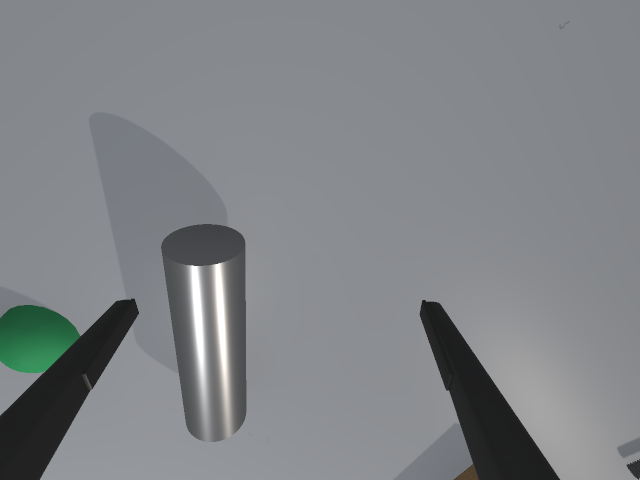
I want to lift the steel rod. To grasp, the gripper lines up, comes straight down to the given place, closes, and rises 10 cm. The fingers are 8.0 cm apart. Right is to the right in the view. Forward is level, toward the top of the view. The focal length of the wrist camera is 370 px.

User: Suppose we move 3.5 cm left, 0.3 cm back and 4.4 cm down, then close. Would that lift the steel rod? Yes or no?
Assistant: No

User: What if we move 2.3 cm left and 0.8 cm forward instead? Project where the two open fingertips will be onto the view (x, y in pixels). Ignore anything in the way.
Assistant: (45, 283) and (340, 285)

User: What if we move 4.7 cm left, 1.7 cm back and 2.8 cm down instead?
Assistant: (52, 292) and (269, 294)
